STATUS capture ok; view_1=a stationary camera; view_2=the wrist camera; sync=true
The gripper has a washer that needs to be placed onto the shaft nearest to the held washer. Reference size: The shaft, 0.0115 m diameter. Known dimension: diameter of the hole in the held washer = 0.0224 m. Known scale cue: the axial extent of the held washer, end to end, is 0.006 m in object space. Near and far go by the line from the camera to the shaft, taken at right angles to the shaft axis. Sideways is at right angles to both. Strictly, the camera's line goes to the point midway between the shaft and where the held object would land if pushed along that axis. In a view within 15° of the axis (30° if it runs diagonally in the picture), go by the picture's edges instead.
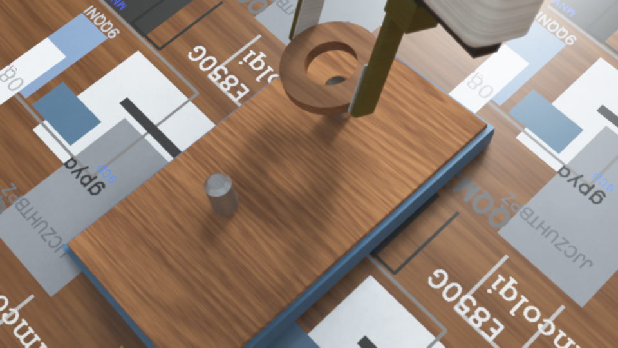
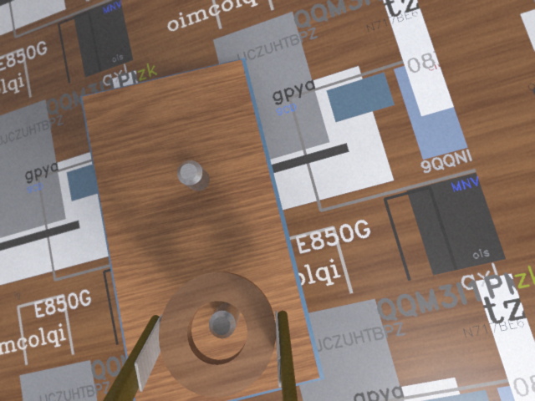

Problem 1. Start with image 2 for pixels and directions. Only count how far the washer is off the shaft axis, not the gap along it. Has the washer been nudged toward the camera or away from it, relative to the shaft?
Toward it
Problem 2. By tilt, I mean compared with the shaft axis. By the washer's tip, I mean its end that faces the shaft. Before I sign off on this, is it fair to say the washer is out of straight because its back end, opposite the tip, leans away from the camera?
No
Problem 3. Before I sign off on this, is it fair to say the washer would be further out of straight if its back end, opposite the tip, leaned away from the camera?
No
